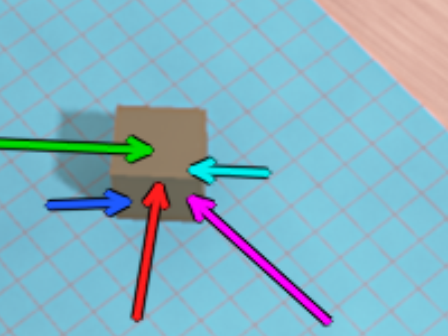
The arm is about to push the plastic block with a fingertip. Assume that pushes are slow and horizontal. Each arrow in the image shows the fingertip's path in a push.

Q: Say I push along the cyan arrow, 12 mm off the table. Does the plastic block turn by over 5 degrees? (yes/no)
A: no
